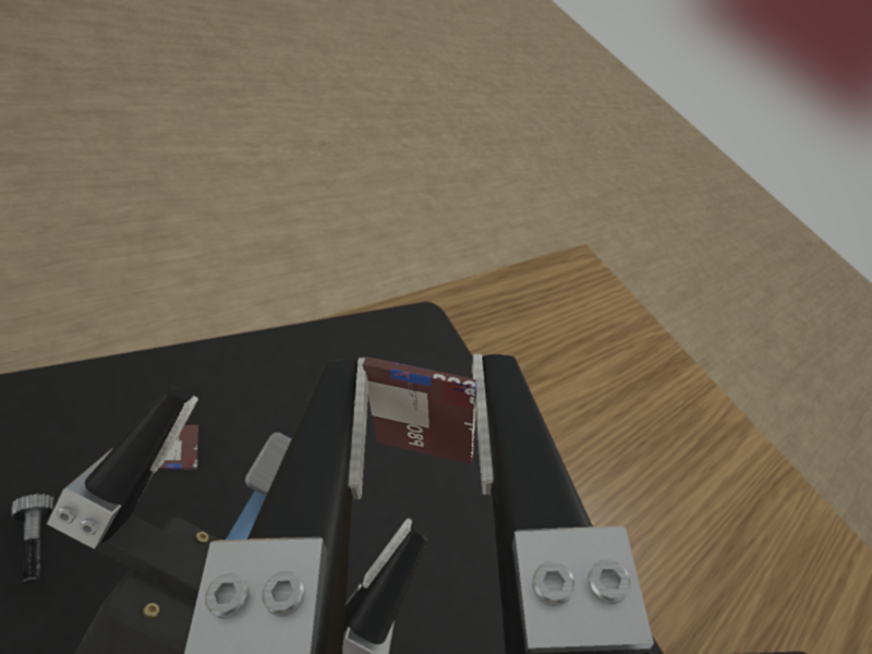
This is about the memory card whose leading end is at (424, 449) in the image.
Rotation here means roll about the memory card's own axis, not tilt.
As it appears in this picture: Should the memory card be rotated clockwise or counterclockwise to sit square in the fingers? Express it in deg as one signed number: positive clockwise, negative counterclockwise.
-17
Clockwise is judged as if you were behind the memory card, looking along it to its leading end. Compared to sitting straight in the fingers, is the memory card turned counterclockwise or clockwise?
Clockwise
